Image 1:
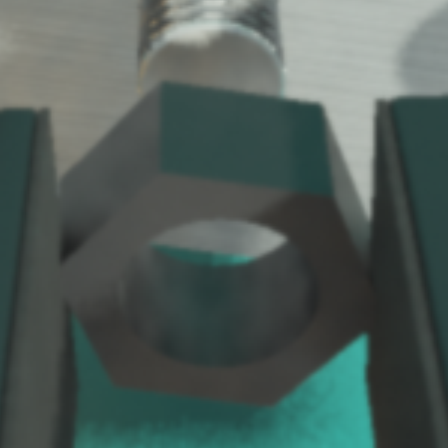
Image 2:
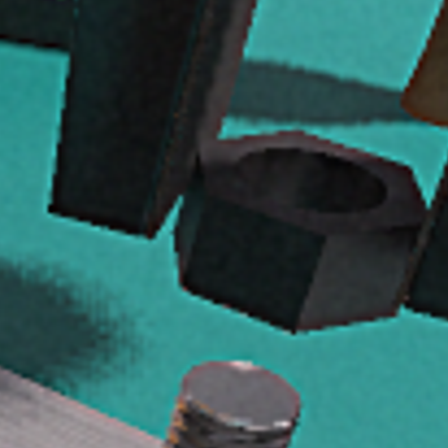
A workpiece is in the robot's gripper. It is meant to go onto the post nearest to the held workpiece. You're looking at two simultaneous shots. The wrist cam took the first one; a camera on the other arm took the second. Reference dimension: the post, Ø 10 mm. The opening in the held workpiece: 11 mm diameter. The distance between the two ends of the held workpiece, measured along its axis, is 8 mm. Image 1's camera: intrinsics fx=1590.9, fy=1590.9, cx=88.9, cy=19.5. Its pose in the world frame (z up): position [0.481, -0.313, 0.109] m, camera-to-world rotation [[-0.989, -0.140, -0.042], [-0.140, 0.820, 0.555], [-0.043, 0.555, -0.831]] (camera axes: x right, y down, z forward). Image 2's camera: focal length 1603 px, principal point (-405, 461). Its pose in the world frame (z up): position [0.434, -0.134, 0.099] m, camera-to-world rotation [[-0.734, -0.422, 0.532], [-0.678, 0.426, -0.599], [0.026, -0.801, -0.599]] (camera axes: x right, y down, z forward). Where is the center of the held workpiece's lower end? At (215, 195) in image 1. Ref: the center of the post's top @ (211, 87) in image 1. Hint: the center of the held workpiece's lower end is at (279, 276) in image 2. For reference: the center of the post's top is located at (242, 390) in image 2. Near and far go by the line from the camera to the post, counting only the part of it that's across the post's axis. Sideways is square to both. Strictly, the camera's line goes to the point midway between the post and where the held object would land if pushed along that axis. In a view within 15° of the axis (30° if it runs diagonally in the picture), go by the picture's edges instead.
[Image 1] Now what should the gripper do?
It's lined up and straight, so guide it straight on.
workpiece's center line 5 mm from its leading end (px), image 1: (217, 253)
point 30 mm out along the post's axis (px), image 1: (224, 446)
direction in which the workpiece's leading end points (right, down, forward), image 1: [0.04, -0.55, 0.83]
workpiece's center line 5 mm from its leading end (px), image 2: (297, 220)
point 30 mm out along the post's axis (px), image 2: (353, 47)
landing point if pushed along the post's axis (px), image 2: (242, 390)
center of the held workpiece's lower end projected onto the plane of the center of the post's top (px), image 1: (211, 87)
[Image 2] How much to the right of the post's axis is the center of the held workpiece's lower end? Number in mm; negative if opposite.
0
